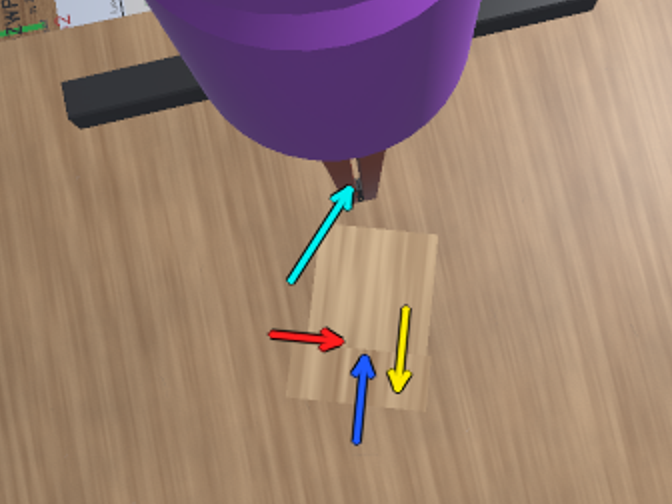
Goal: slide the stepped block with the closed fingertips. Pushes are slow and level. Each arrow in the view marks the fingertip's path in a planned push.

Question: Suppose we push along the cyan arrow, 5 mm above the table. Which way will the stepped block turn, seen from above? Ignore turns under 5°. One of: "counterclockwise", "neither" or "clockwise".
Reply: clockwise
